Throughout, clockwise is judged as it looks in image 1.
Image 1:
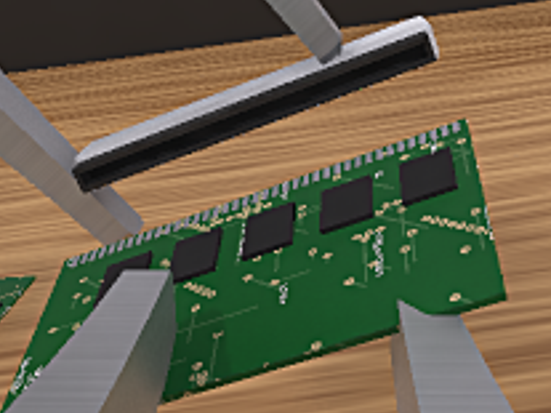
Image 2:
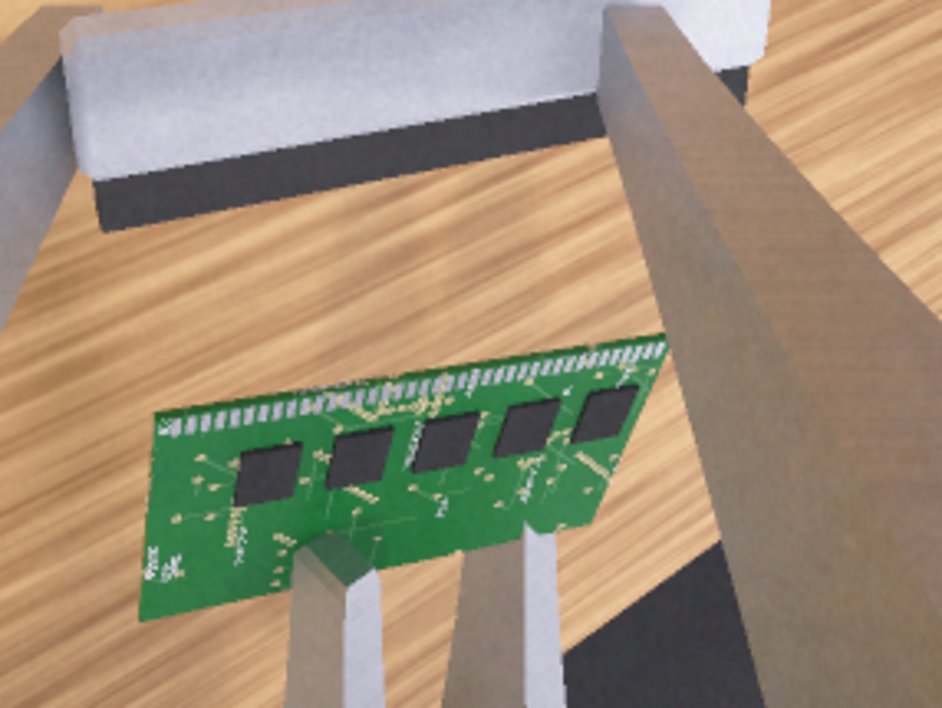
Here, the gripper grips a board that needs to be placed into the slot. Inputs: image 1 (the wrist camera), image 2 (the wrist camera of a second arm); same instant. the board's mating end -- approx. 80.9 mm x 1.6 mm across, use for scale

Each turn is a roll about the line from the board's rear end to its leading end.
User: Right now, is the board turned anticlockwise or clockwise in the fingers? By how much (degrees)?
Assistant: anticlockwise, 22.4°
